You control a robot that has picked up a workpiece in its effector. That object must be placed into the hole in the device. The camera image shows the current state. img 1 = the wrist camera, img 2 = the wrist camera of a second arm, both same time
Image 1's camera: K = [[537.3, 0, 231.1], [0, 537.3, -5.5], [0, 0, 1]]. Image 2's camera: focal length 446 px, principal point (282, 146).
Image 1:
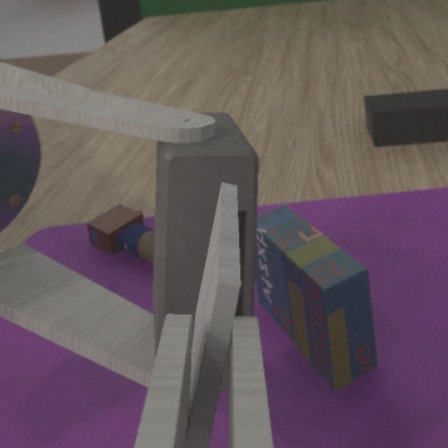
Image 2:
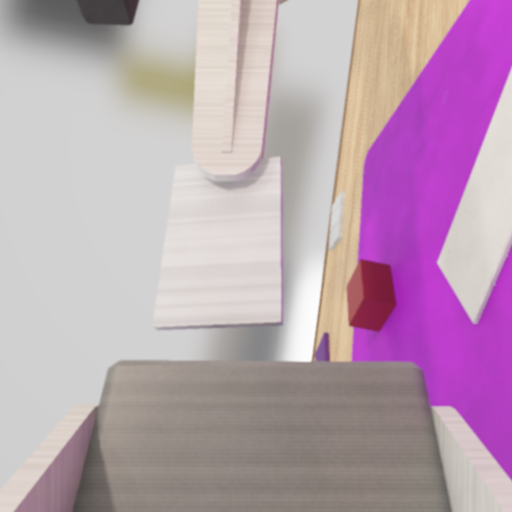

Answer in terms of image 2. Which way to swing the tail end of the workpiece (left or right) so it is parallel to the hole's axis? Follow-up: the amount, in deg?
Right, 1°

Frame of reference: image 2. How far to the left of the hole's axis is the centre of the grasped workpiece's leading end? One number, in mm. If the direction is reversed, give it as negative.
14

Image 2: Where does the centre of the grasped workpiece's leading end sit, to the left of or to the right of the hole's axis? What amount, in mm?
Left, 14 mm

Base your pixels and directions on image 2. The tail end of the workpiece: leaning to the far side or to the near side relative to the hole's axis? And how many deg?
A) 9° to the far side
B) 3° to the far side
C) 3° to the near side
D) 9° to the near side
D

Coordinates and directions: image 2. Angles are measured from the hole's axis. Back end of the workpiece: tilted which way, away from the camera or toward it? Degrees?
Toward the camera, 9°

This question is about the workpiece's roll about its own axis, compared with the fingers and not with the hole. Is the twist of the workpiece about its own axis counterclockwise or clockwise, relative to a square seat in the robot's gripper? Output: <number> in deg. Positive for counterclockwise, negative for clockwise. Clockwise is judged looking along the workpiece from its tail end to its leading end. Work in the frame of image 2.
-9

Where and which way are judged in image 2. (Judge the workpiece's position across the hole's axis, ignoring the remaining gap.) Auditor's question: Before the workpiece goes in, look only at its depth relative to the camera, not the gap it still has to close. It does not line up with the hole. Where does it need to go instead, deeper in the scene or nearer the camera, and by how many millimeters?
Deeper in the scene, 7 mm

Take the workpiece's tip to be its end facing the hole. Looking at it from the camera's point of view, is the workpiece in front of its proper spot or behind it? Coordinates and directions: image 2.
front

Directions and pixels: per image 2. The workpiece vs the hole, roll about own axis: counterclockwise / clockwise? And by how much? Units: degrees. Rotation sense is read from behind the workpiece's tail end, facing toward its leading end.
Clockwise, 10°

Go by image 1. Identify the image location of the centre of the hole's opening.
(236, 272)

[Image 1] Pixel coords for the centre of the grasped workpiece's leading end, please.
(216, 247)

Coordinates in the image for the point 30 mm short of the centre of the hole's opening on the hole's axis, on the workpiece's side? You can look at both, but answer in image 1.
(257, 337)

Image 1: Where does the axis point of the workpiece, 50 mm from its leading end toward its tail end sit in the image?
(209, 379)

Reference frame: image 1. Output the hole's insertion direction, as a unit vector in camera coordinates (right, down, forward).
[-0.16, -0.01, 0.99]

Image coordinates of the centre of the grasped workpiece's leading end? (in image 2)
(217, 326)

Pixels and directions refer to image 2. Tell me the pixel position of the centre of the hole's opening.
(267, 386)

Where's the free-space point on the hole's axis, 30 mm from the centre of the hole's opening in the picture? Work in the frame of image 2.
(269, 279)

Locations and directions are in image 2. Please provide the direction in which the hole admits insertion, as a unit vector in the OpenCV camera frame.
[0.00, 0.73, -0.68]

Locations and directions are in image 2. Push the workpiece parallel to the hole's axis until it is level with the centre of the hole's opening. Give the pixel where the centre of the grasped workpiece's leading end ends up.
(212, 377)

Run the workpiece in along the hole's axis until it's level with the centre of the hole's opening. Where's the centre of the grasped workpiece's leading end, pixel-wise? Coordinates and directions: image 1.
(210, 227)

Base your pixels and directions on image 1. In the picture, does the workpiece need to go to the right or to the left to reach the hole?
It needs to go to the right.
